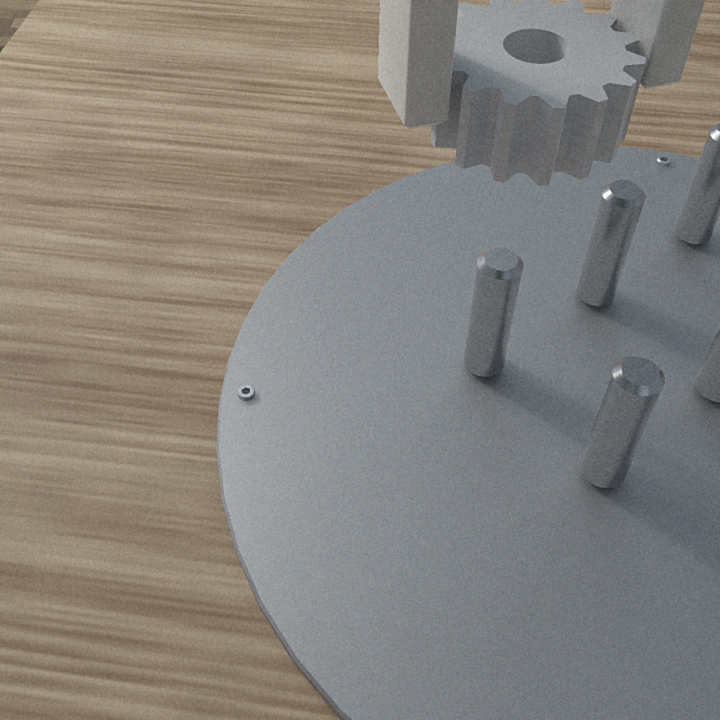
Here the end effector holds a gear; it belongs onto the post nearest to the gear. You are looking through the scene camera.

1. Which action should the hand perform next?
It's lined up and straight, so guide it straight on.

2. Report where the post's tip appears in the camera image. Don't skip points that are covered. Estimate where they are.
(501, 258)

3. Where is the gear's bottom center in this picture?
(523, 122)

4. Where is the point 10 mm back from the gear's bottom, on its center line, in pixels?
(529, 83)

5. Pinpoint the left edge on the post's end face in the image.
(484, 256)

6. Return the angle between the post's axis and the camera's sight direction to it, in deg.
48

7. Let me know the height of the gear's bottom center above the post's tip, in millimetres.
42.0

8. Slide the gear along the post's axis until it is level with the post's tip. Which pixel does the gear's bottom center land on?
(500, 258)

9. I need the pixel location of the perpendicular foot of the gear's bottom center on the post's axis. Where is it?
(524, 122)
